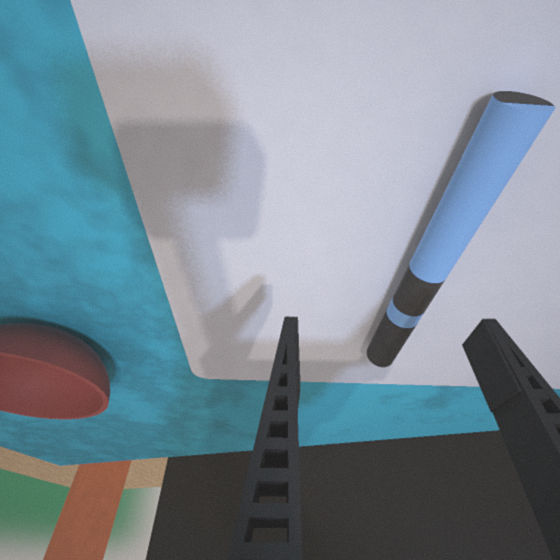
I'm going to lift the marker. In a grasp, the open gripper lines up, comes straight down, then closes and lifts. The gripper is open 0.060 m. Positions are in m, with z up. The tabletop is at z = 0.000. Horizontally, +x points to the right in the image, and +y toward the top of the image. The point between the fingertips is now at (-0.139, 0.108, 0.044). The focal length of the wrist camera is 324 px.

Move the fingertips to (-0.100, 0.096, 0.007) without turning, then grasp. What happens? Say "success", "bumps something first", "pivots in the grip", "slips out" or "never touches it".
success

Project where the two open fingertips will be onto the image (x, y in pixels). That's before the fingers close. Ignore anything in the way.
(381, 277) and (514, 278)

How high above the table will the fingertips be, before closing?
0.007 m

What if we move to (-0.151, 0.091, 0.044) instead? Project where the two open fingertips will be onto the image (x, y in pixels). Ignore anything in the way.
(264, 355) and (420, 357)

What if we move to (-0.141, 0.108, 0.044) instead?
(292, 330) and (466, 332)
